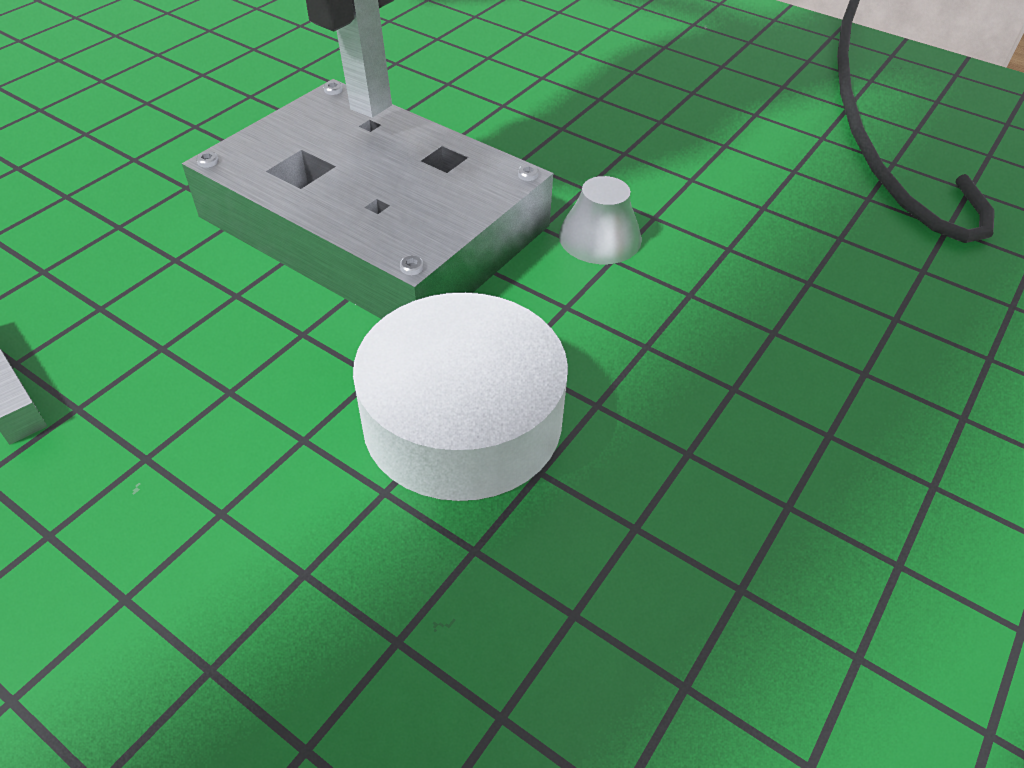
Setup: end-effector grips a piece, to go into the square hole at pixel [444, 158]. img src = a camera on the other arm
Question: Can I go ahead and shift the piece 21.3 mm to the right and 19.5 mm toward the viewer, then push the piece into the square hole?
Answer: No. Tilt the piece's top 2 deg to the right, pivoting on its tip. Then make that move, and guide it straight in.
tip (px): (371, 107)
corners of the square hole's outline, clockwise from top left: (420, 160), (441, 145), (468, 157), (446, 172)
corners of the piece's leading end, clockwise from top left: (350, 109), (370, 97), (392, 105), (372, 117)
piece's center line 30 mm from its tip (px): (356, 10)
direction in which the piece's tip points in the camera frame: [0.02, 0.67, 0.74]
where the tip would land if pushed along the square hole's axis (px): (373, 128)
